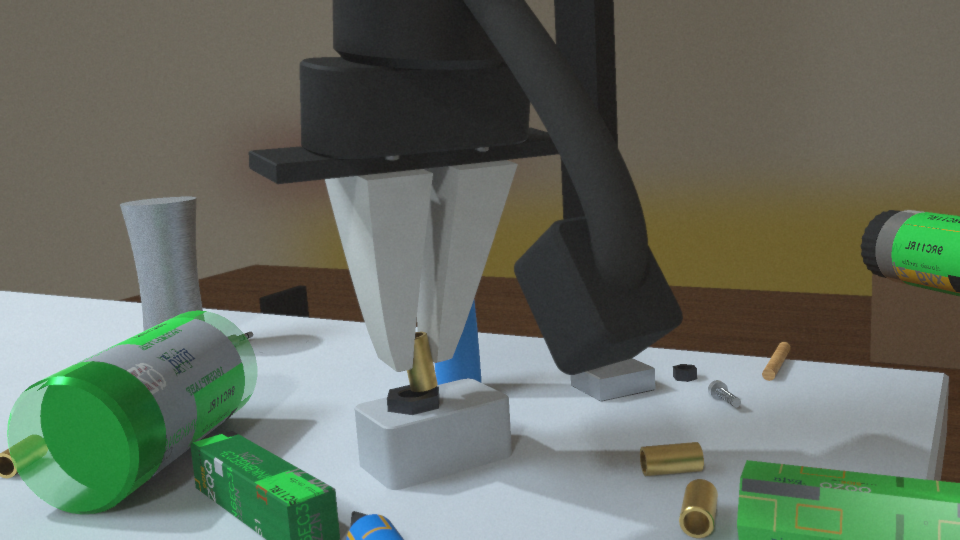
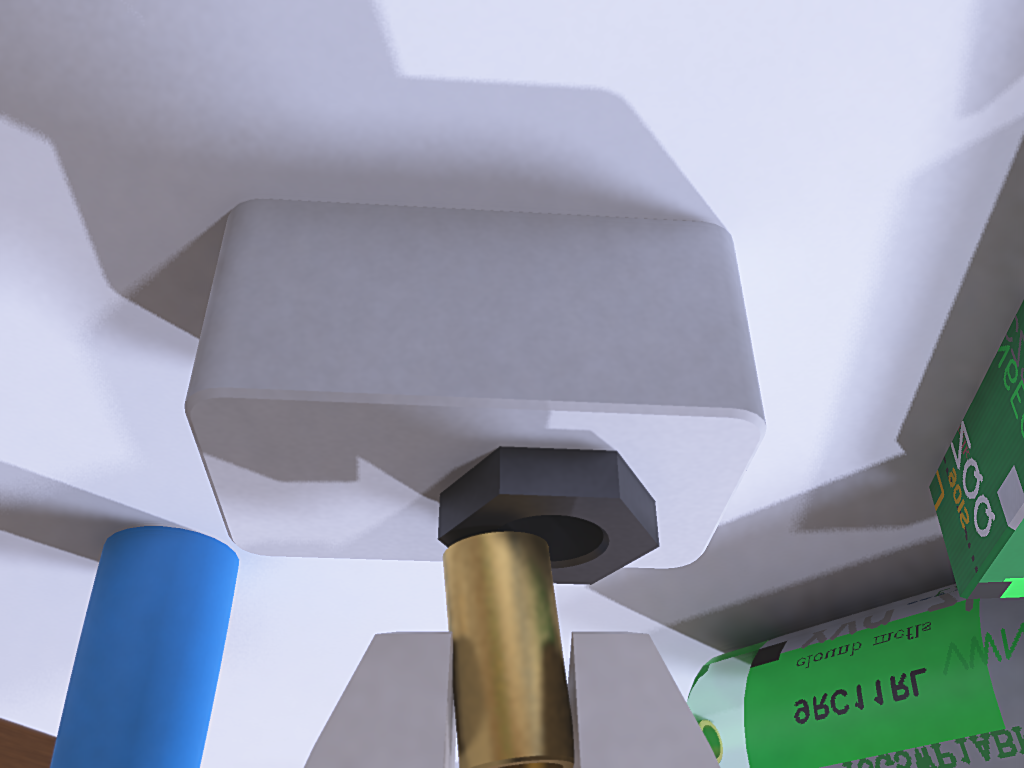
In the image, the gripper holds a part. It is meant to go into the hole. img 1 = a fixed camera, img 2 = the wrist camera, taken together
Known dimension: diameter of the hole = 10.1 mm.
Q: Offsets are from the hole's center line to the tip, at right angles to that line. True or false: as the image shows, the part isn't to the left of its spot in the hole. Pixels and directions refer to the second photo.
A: False
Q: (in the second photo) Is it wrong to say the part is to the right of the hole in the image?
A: Yes
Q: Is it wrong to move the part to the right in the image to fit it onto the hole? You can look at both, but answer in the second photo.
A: No
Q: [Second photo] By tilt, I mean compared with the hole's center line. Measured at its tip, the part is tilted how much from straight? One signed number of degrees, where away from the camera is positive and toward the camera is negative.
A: -4°
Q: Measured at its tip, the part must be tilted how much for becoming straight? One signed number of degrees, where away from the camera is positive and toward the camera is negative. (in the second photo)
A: +4°
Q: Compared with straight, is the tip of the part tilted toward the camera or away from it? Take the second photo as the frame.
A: The tip is tilted 4° toward the camera.
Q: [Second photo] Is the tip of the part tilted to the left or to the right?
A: The tip is tilted to the left.
